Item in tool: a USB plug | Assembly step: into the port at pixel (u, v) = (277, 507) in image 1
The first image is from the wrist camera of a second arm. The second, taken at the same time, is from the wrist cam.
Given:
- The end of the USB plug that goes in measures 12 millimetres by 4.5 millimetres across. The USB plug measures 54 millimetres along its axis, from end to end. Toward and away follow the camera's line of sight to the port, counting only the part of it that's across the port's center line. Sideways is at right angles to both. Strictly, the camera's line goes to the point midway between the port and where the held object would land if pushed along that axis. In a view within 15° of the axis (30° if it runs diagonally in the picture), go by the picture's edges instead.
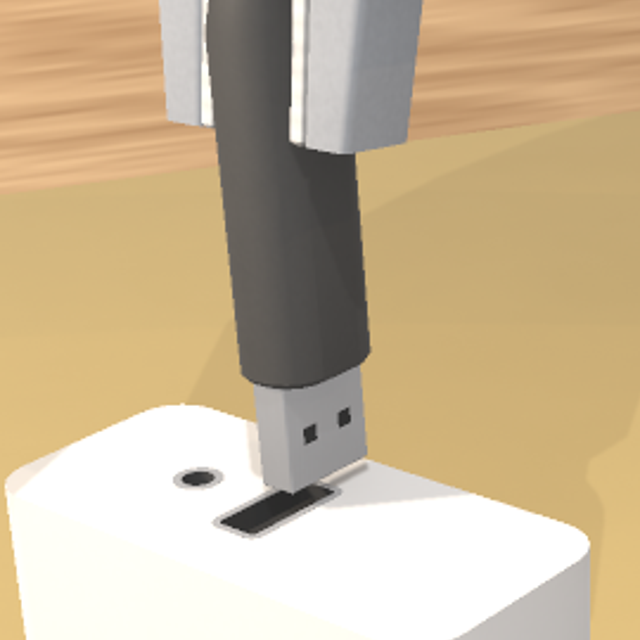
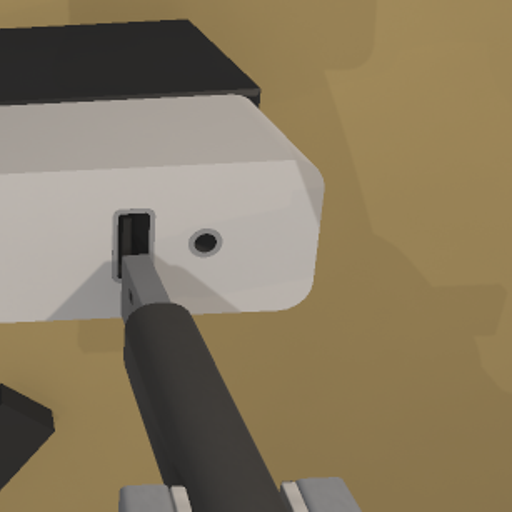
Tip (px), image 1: (316, 470)
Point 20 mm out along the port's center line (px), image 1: (264, 329)
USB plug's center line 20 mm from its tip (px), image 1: (299, 293)
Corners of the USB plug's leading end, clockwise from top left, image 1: (262, 485), (338, 447), (368, 455), (293, 495)
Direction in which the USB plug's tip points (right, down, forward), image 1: [0.09, 0.92, 0.39]
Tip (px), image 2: (134, 284)
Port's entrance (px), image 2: (133, 246)
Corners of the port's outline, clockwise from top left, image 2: (118, 214), (150, 212), (148, 277), (117, 278)
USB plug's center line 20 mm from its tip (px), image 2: (175, 383)
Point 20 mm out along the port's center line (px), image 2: (168, 337)
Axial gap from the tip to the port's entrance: 2.0 mm
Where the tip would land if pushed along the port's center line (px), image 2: (131, 276)
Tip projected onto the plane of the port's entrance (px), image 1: (317, 487)

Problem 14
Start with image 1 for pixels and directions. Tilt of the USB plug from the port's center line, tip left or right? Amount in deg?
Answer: Right, 1 degree

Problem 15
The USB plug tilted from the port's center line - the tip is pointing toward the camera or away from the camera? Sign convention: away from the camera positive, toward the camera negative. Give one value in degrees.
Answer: -1

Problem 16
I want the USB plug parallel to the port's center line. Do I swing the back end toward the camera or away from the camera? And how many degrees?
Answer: Toward, 1 degree

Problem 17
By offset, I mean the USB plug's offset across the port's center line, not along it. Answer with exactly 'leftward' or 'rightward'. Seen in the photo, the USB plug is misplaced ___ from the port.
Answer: rightward

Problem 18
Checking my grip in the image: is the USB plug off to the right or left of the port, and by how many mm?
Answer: Right, 4.4 mm

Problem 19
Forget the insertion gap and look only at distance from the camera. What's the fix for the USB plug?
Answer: Move it toward the camera.

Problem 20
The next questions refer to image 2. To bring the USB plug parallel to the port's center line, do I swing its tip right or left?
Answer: Right

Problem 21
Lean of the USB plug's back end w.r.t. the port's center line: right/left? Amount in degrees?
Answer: Right, 2 degrees
